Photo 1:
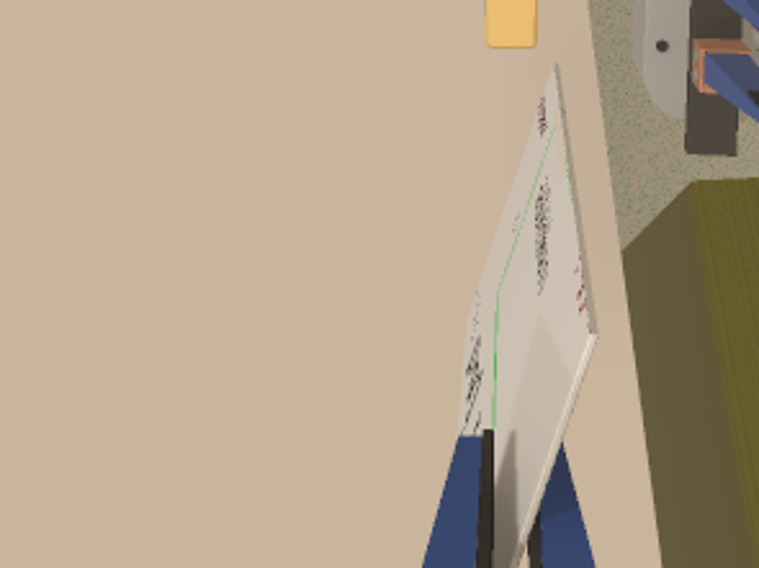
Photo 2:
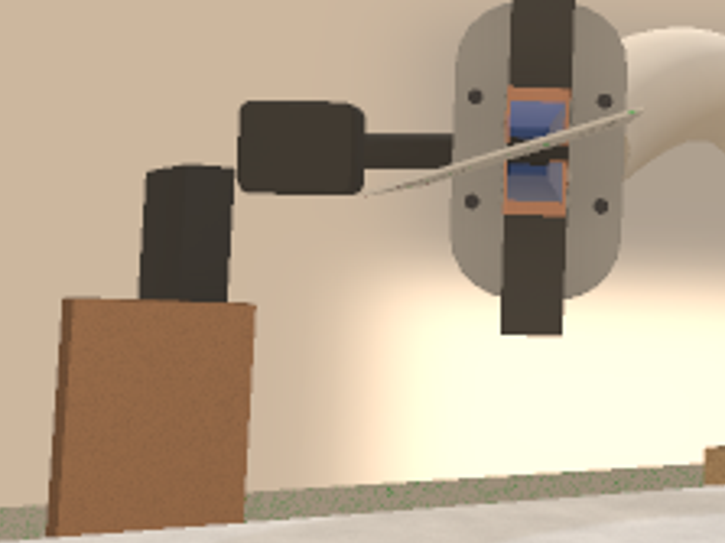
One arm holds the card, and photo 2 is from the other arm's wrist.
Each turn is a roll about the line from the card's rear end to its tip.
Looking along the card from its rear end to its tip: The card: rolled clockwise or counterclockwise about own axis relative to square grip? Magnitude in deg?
19 deg clockwise
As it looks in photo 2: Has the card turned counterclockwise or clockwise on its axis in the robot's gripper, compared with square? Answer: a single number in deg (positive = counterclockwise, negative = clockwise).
19
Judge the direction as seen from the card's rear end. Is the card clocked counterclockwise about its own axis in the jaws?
No
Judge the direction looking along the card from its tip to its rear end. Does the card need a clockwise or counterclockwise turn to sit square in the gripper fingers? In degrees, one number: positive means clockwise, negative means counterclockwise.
19
